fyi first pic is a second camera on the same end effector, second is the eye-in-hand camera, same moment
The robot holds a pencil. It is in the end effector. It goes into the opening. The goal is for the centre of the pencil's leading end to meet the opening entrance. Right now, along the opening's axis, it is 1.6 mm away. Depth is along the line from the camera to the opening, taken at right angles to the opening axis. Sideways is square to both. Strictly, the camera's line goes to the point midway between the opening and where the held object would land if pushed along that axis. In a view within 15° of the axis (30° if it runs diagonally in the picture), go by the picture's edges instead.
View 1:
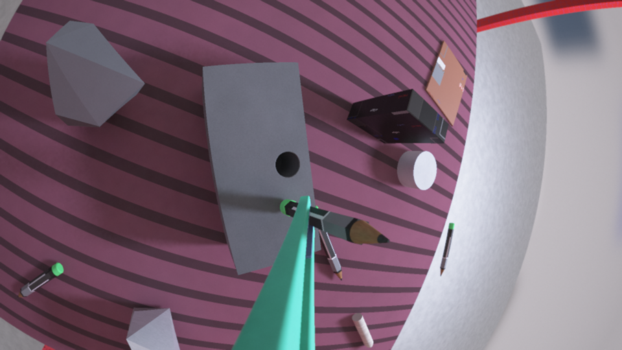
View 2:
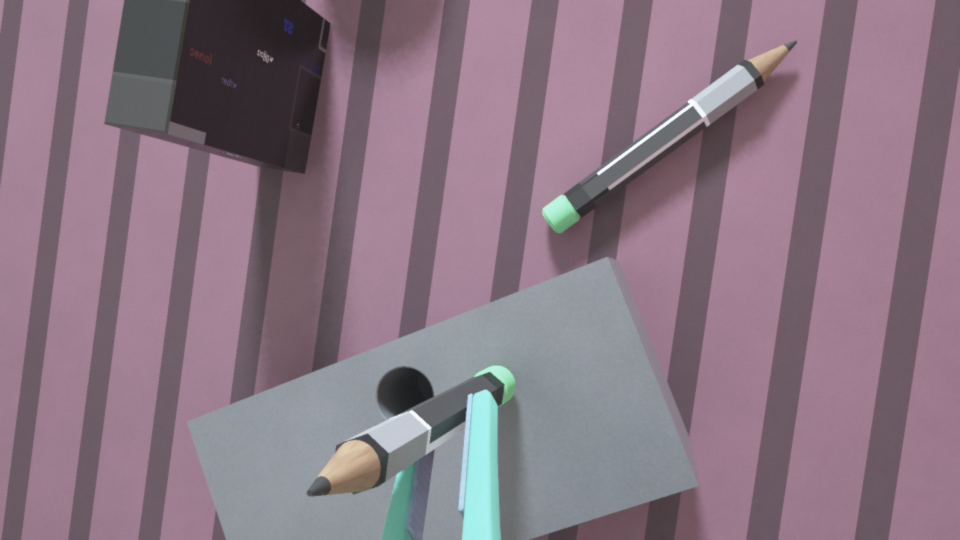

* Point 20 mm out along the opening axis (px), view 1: (300, 166)
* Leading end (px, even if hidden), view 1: (286, 206)
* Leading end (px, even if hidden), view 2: (498, 384)
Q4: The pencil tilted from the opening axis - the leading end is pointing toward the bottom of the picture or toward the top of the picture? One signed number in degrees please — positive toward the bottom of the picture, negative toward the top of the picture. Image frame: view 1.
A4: 5
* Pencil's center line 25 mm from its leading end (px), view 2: (464, 403)
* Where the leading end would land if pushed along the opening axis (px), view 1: (285, 206)
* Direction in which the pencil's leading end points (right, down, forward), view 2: [0.32, -0.03, 0.95]
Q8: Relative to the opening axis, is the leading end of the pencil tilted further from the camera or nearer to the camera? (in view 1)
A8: Further
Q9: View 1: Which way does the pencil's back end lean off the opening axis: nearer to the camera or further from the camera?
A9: Nearer
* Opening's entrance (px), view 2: (404, 397)
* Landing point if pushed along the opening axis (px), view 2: (499, 383)
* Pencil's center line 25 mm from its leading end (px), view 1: (302, 212)
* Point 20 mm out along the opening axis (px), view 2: (376, 410)
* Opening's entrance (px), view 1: (287, 164)
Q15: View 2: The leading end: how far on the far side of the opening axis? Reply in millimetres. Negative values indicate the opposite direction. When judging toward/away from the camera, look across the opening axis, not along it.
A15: -24.1
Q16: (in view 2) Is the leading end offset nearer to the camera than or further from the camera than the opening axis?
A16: Nearer
